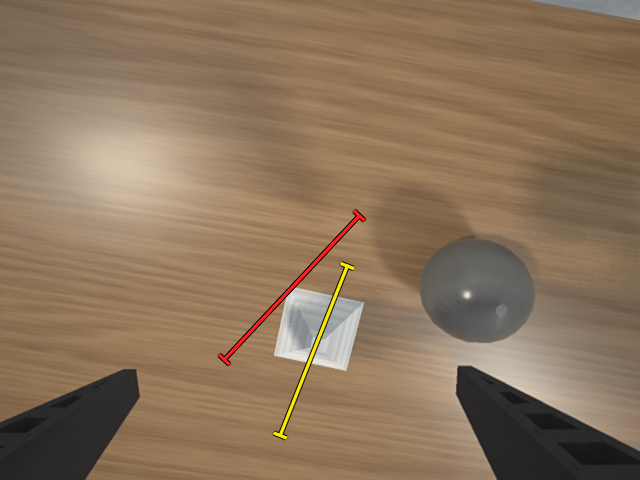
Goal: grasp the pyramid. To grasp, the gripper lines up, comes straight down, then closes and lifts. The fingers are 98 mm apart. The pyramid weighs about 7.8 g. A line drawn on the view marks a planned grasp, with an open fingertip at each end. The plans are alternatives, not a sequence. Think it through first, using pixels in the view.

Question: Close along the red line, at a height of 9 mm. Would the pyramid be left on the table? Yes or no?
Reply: Open fingertips: (224, 359) and (359, 215)
Way in: clear.
Between the pads: nothing. They close 6 mm short of it.
Answer: Yes

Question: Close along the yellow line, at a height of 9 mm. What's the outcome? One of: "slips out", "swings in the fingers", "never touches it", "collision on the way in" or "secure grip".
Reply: Open fingertips: (280, 435) and (347, 265)
Way in: clear.
The fingers overlap it by 6 mm from their tips.
They meet a corner or a slope.
That's too steep for friction to hold.
Answer: slips out
